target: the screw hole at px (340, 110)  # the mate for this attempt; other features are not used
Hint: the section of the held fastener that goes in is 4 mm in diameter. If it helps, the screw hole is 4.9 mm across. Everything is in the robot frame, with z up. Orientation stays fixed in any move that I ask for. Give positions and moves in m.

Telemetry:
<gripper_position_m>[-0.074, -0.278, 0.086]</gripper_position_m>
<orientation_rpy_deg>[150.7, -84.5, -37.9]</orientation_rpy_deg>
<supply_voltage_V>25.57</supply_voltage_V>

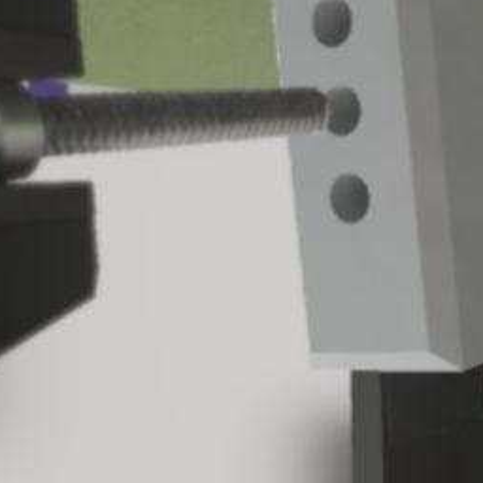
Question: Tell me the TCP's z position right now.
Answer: 0.086

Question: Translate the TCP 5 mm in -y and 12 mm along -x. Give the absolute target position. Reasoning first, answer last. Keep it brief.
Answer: Now at [-0.074, -0.278, 0.086]
Move by [-0.012, -0.005, 0.000]
x: -0.074 - 0.012 = -0.086
y: -0.278 - 0.005 = -0.283
z: 0.086 + 0.000 = 0.086
So: [-0.086, -0.283, 0.086]
